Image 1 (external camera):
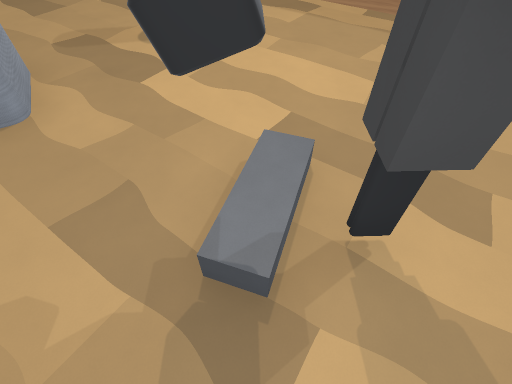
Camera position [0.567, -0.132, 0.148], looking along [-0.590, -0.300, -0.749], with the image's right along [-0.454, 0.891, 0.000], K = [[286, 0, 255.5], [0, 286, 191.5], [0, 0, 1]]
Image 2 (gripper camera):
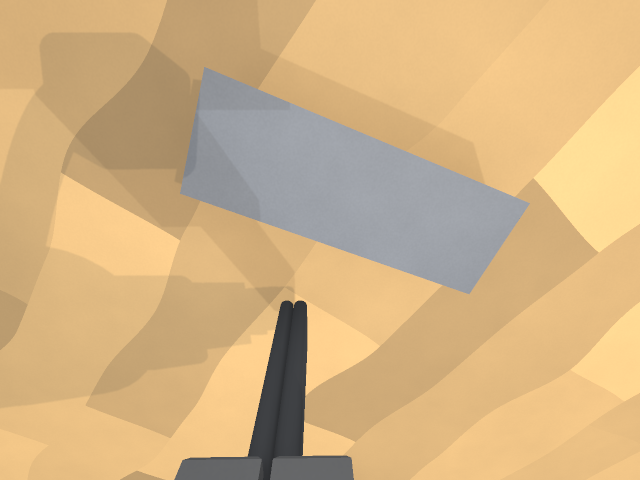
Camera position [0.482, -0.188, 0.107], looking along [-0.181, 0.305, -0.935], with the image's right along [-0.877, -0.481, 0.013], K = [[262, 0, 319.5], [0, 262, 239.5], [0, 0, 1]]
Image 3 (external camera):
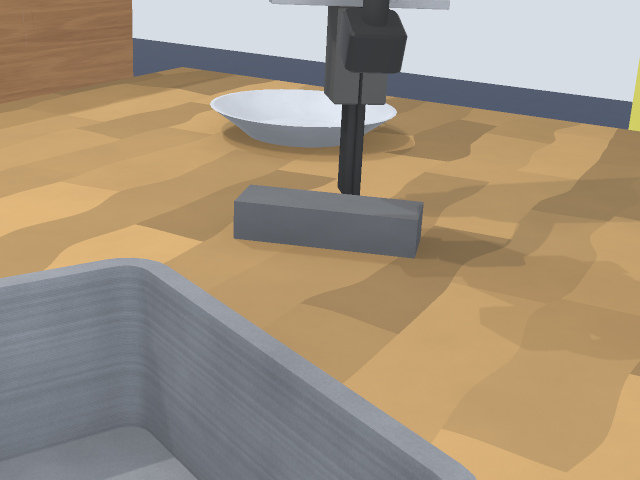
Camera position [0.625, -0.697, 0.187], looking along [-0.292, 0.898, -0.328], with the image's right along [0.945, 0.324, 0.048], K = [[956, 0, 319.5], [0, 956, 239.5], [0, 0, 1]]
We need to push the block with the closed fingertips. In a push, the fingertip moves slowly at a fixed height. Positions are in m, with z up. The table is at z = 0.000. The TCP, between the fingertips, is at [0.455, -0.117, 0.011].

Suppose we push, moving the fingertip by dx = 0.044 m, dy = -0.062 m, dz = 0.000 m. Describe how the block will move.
It slides, and turns clockwise by about 30° (seen from above).

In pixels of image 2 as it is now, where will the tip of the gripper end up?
[260, 139]

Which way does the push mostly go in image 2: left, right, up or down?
up

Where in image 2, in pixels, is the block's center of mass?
[353, 192]

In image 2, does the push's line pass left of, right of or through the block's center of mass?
Left of it
